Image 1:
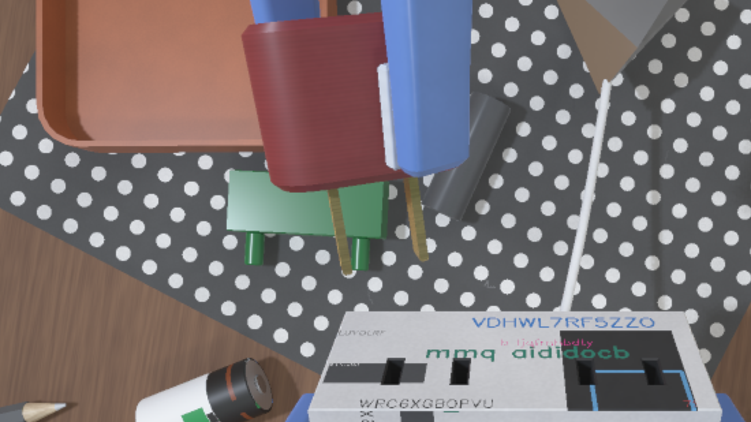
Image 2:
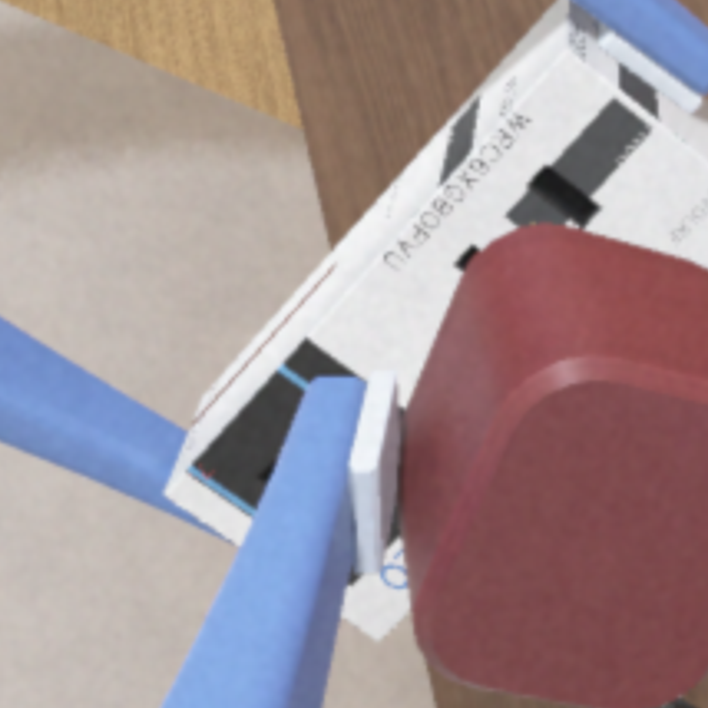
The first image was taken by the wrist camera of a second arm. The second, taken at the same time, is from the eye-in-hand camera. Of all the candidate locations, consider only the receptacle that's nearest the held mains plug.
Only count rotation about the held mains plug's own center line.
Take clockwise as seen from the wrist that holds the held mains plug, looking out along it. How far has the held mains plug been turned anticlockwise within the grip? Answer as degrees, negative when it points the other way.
-22
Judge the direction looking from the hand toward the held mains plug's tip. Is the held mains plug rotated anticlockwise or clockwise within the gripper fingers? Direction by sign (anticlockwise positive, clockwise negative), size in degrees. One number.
-22
